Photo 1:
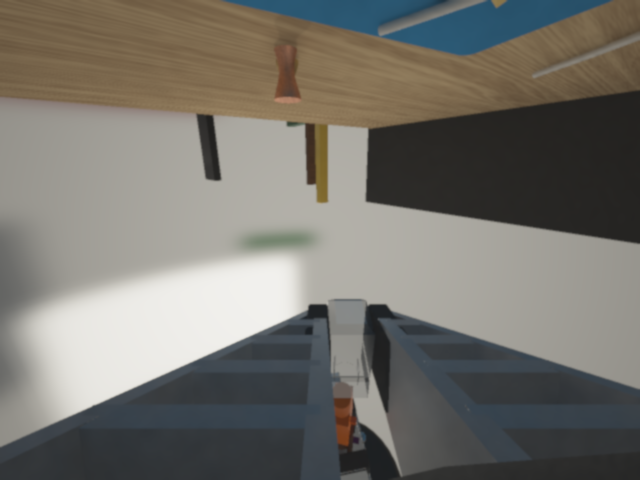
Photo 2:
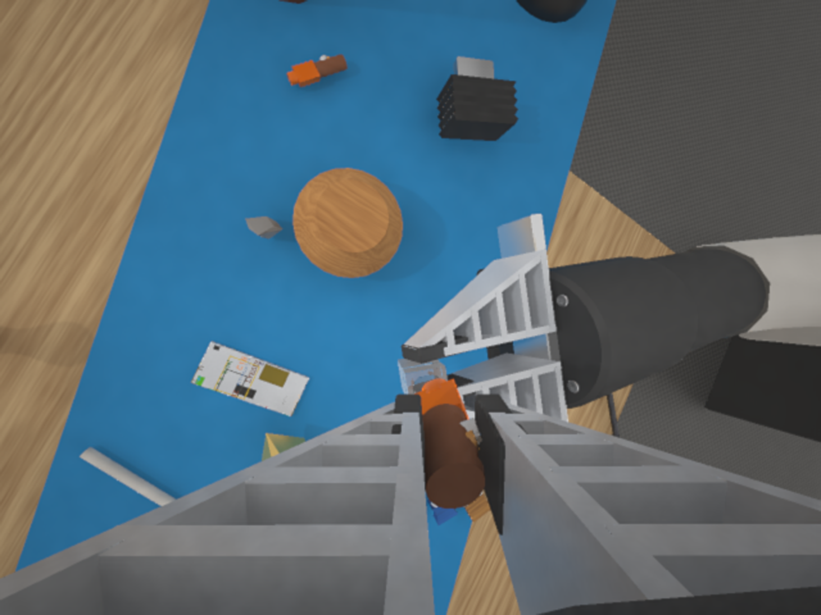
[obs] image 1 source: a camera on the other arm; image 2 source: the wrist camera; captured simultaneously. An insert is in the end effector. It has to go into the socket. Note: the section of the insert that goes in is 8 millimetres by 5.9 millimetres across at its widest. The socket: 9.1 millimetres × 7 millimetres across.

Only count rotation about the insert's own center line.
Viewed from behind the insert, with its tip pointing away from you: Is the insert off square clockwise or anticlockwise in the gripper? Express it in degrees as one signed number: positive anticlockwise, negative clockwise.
22

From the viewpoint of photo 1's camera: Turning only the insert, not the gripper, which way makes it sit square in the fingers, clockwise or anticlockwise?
anticlockwise
